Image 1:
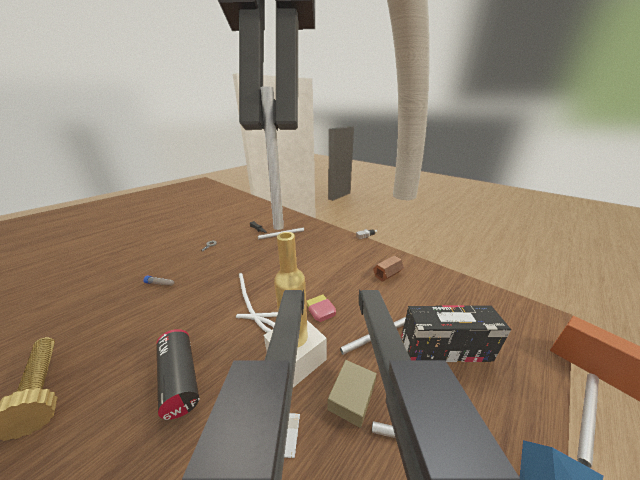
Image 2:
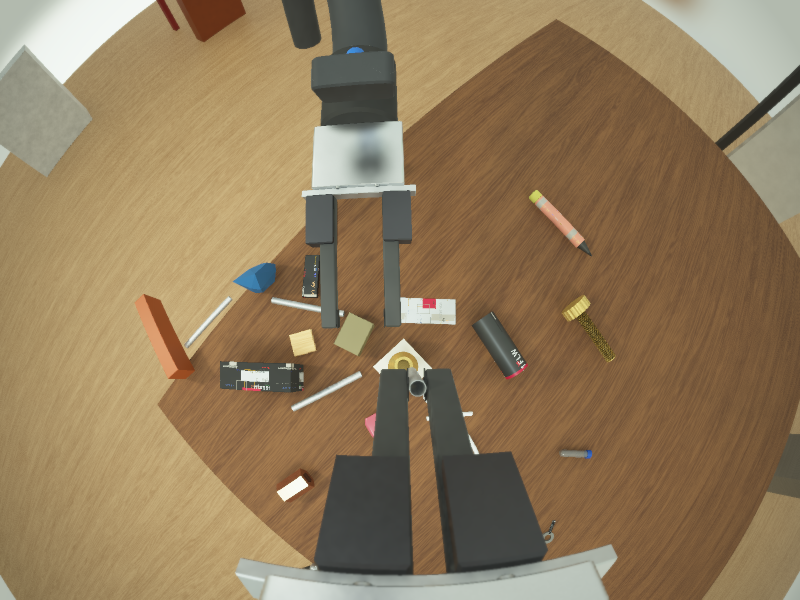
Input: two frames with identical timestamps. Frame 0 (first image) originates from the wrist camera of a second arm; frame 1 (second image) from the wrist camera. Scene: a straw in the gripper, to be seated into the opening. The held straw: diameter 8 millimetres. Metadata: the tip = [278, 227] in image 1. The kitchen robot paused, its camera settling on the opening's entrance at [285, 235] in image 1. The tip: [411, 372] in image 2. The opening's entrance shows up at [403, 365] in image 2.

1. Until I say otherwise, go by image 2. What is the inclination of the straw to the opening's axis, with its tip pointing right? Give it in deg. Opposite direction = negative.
0

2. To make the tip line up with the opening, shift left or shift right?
left

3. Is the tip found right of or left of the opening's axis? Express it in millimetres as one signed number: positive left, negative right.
-6.0

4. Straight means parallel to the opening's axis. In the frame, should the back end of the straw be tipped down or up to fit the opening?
up

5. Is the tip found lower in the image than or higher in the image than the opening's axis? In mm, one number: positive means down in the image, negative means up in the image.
5.1

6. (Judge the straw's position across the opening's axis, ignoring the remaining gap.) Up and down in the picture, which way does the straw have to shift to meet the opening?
Up
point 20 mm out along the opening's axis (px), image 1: [283, 211]
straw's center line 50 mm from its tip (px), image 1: [273, 162]
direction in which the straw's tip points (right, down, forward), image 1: [0.01, 0.90, 0.43]
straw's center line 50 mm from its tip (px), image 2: [414, 379]
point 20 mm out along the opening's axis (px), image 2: [403, 365]
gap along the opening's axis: 4.3 mm
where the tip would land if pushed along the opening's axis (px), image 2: [411, 372]
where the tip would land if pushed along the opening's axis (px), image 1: [279, 232]
